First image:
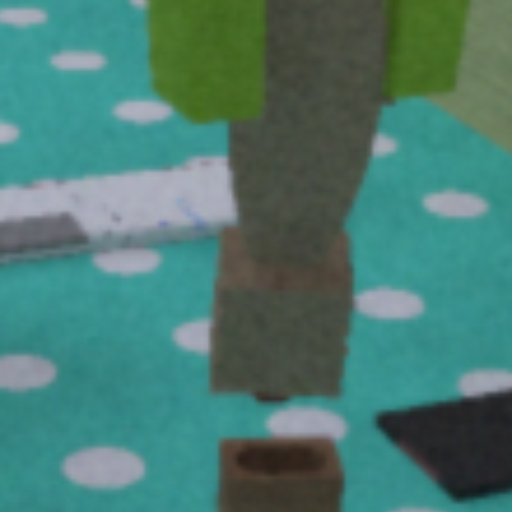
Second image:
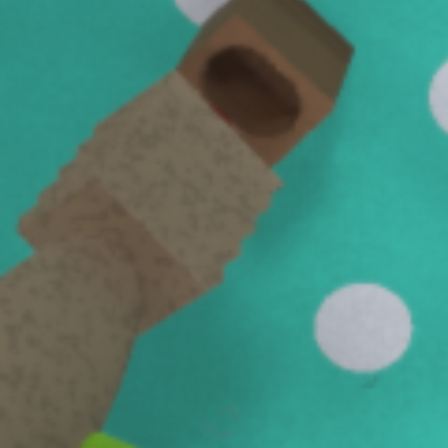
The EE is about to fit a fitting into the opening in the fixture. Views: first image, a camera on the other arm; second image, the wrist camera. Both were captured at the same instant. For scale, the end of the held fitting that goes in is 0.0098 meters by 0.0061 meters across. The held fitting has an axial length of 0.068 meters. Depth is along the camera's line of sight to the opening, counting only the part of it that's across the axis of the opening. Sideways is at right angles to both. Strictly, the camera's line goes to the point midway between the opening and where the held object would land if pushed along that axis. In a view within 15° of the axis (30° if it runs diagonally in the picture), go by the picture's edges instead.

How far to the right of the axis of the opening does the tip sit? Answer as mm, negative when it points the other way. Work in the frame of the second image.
-2.1
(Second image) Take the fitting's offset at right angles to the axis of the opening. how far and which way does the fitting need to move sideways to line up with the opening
2.1 mm right
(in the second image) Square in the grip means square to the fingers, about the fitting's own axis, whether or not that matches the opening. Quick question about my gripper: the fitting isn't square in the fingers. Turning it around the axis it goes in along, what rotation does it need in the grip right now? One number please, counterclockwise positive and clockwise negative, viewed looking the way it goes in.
22°
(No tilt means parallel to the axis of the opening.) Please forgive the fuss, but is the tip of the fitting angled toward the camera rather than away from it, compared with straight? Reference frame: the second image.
Yes
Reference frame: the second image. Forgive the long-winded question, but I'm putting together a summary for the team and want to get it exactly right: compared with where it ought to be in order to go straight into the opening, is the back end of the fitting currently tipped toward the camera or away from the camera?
Away
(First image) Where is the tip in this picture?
[270, 396]
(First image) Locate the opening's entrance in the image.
[281, 457]
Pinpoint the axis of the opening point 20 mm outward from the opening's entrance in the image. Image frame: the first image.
[289, 313]
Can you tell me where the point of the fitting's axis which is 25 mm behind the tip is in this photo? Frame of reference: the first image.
[288, 244]
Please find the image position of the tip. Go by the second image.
[215, 120]
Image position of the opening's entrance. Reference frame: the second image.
[251, 94]
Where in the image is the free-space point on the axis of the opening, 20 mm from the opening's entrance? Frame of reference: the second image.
[213, 169]
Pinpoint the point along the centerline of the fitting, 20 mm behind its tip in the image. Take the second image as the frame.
[126, 242]
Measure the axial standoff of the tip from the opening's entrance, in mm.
9.1
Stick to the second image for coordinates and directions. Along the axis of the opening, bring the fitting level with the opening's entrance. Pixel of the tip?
[231, 88]
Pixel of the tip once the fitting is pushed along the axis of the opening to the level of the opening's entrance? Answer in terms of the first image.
[267, 461]
